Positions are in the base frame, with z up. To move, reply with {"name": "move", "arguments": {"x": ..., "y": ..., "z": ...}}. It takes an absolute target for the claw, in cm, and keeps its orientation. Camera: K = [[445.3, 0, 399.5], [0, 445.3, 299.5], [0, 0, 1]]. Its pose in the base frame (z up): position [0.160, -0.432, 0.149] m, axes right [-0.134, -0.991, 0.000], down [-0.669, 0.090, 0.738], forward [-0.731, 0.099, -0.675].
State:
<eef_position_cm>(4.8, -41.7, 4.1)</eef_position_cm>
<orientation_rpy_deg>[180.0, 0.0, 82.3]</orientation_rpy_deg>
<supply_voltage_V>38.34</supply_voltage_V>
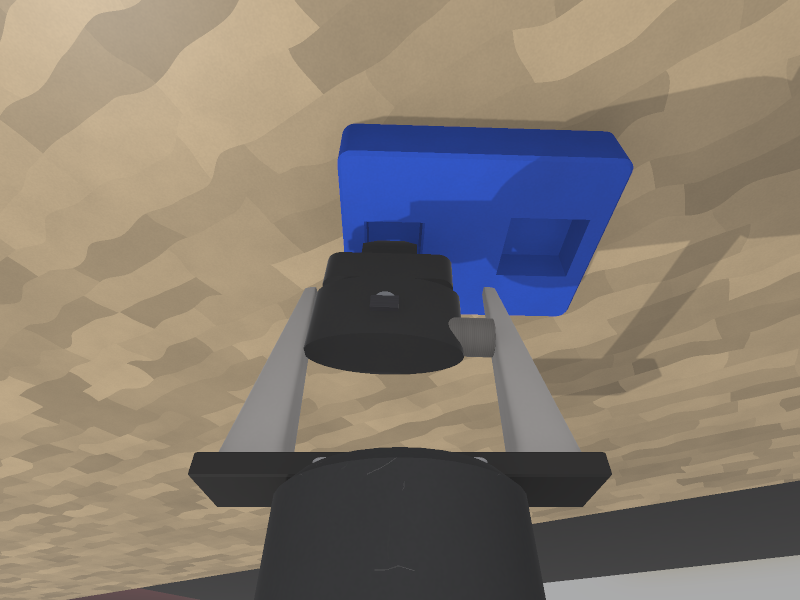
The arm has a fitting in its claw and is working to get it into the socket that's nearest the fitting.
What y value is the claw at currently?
-41.7

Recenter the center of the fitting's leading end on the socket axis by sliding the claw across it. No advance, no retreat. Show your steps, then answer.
Now at (4.8, -41.7, 4.1)
Move by (0.2, -0.1, 0.0)
x: 4.8 + 0.2 = 5.0
y: -41.7 - 0.1 = -41.8
z: 4.1 + 0.0 = 4.1
So: {"name": "move", "arguments": {"x": 5.0, "y": -41.8, "z": 4.1}}

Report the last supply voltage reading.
38.34 V
